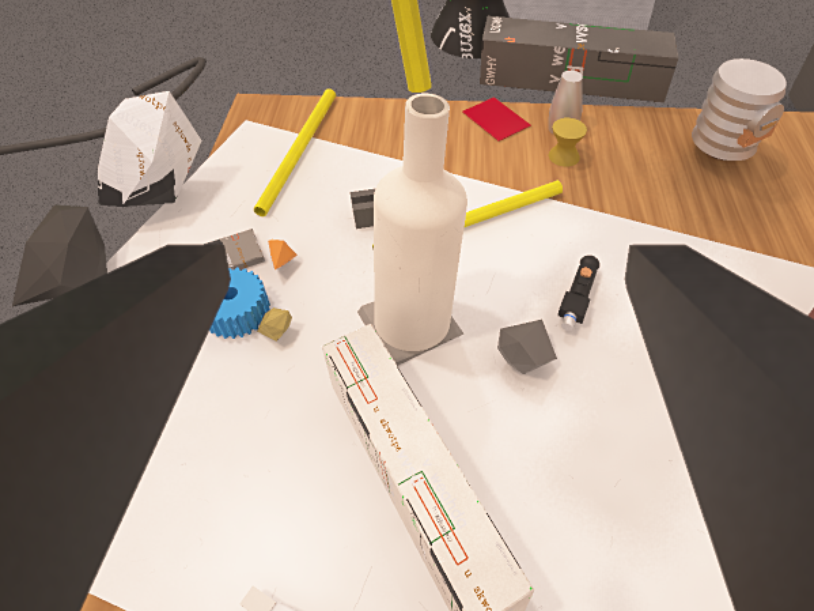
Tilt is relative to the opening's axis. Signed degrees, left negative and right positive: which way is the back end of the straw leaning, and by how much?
-13°
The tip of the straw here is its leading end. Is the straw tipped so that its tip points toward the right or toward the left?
Its tip points toward the right.
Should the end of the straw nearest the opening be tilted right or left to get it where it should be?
left
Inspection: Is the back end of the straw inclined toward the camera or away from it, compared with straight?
The back end is inclined 7° away from the camera.
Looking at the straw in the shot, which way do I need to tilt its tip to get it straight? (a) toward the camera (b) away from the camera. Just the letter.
b
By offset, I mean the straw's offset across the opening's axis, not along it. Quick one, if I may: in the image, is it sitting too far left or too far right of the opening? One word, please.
left
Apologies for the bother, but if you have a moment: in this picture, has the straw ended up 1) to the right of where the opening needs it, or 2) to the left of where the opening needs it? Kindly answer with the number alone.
2
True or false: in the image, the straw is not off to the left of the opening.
False
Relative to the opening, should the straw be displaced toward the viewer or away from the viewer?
Away from the viewer
